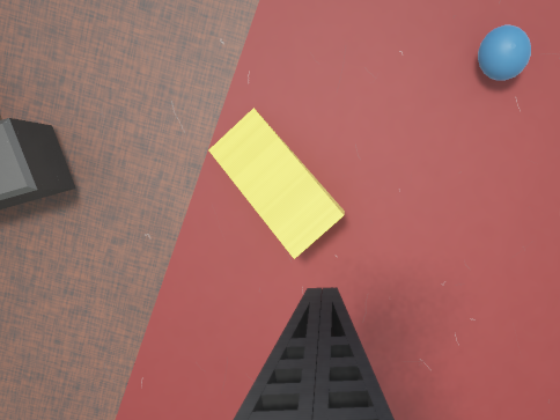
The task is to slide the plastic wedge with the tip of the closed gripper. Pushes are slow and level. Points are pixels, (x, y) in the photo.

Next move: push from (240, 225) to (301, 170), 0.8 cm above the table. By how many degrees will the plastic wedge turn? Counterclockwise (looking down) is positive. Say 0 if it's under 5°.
-29
